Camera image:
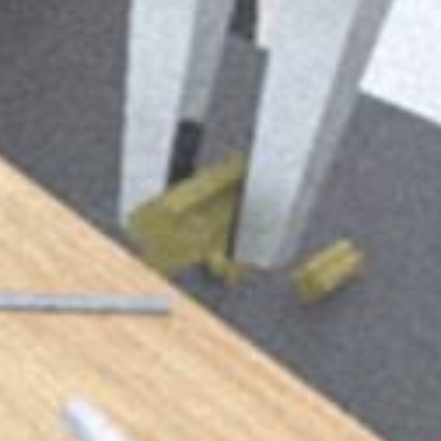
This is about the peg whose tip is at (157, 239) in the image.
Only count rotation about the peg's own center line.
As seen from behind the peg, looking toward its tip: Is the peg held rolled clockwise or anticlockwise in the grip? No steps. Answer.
Anticlockwise
